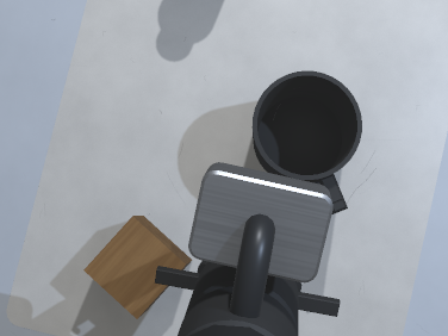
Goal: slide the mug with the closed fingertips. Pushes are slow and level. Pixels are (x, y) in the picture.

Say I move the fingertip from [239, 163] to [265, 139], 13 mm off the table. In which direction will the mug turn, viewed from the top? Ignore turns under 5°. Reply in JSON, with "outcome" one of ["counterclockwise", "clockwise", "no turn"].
{"outcome": "clockwise"}
